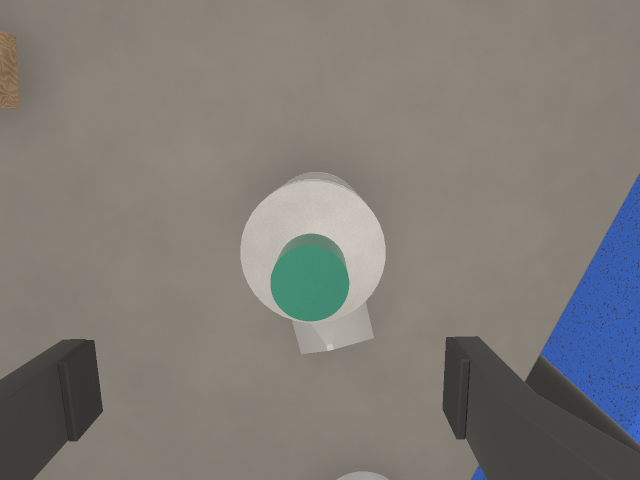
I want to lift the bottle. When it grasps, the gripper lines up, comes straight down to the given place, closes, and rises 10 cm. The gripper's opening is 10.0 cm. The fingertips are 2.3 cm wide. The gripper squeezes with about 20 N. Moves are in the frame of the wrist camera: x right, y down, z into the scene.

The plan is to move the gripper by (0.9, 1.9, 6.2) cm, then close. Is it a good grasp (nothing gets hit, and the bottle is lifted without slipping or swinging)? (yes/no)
no

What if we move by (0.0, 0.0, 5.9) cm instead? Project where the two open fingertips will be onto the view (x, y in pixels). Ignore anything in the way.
(170, 331) and (403, 330)

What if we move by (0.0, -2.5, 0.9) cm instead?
(114, 288) and (435, 285)
